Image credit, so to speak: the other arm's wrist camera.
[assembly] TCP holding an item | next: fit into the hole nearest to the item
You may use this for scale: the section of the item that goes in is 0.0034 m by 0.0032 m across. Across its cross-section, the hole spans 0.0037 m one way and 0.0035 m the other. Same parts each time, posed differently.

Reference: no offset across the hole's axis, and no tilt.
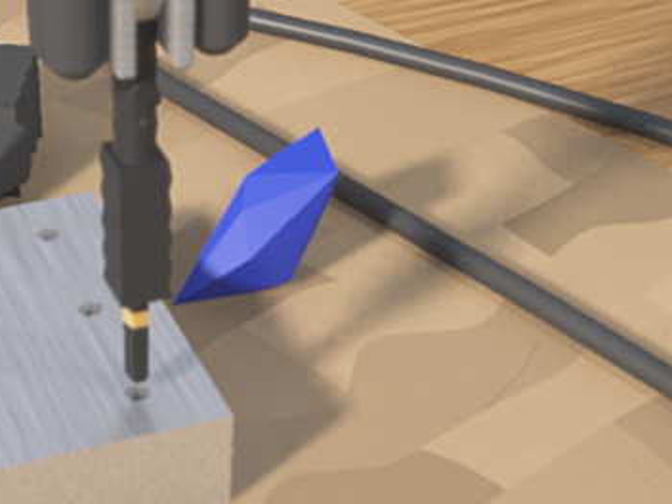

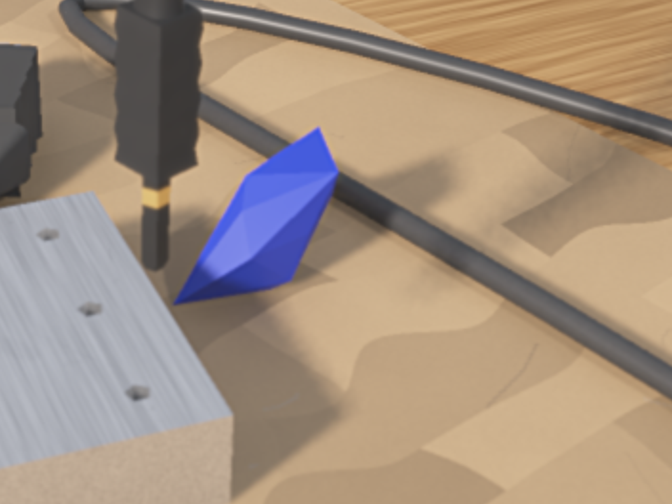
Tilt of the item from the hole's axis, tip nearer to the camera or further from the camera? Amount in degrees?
0°
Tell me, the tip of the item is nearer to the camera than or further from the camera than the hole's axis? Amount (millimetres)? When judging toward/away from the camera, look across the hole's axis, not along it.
0.5 mm nearer
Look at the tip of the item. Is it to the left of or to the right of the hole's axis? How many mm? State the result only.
2.2 mm right
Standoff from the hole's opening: 19.9 mm
